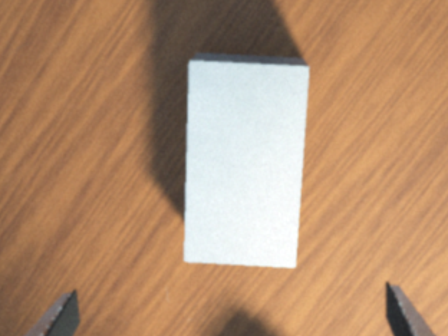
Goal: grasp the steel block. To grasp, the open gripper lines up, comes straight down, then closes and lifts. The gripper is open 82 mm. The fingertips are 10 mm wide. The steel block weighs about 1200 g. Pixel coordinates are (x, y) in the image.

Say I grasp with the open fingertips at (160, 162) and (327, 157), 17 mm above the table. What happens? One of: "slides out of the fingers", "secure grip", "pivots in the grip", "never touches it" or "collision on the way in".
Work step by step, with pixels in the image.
Way in: clear.
The fingers overlap it by 11 mm from their tips.
Width at the pads: 54 mm
Once gripped, the pads press on it about 5° from head-on.
Weight: about 1200 g
Center of mass: (245, 157), 0 mm horizontally from the middle of where it's gripped
The pads can hold that.
Answer: secure grip
